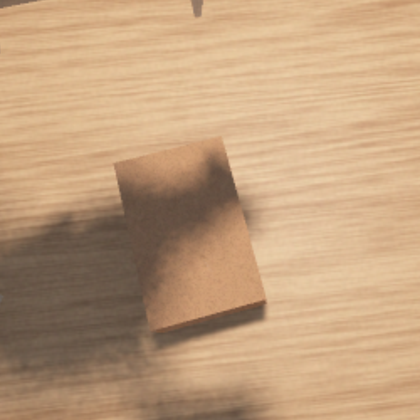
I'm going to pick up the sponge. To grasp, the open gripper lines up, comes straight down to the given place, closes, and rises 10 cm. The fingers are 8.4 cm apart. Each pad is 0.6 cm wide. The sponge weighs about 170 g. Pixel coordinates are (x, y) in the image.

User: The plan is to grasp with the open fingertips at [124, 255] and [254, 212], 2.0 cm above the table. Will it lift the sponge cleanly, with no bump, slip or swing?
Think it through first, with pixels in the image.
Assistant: Way in: clear.
The fingers overlap it by 1.0 cm from their tips.
Width at the pads: 6.8 cm
Once gripped, the pads press on it head-on.
Weight: about 170 g
Center of mass: [191, 235], 0.2 cm horizontally from the middle of where it's gripped
The pads can hold that.
Answer: Yes
